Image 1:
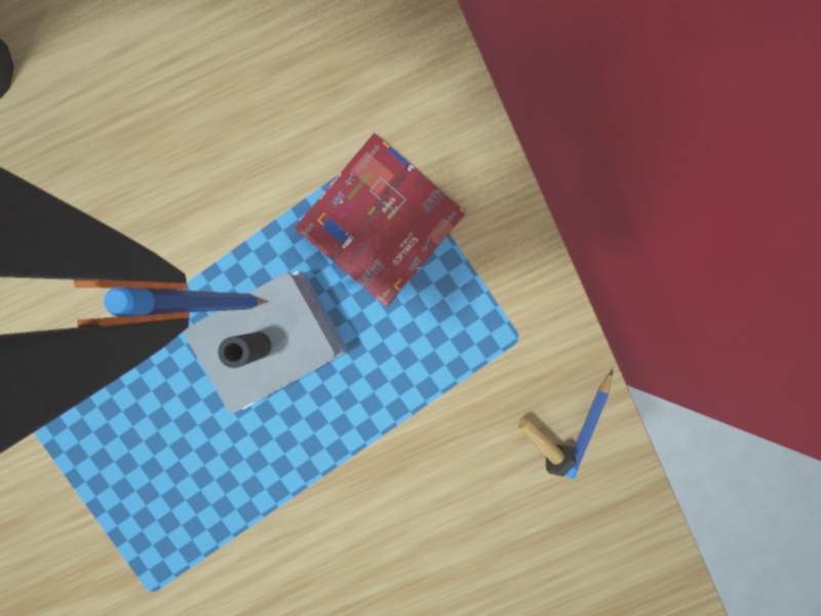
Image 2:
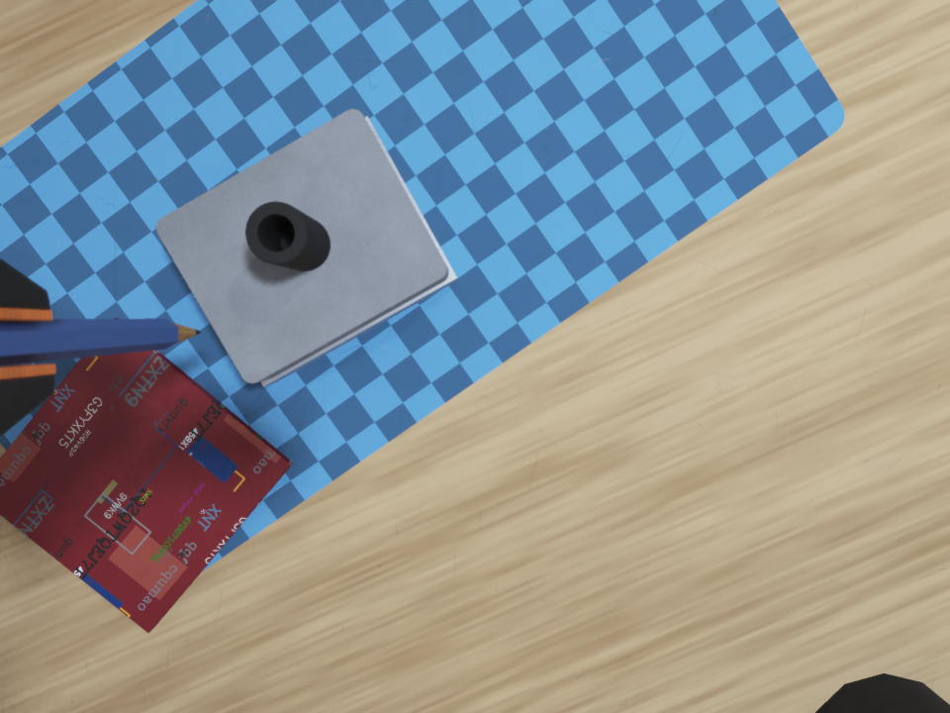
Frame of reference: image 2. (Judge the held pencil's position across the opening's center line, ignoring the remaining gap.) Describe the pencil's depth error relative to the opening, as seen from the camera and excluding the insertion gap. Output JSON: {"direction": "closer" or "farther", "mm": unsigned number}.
{"direction": "farther", "mm": 20.4}
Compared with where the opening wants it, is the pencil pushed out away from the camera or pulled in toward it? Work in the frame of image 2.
Pushed out
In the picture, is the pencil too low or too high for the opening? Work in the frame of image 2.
It's too low in the picture.
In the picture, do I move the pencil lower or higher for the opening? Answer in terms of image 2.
Move it higher in the picture.
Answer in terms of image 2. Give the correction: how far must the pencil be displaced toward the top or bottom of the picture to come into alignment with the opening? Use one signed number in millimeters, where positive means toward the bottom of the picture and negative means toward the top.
-37.2 mm
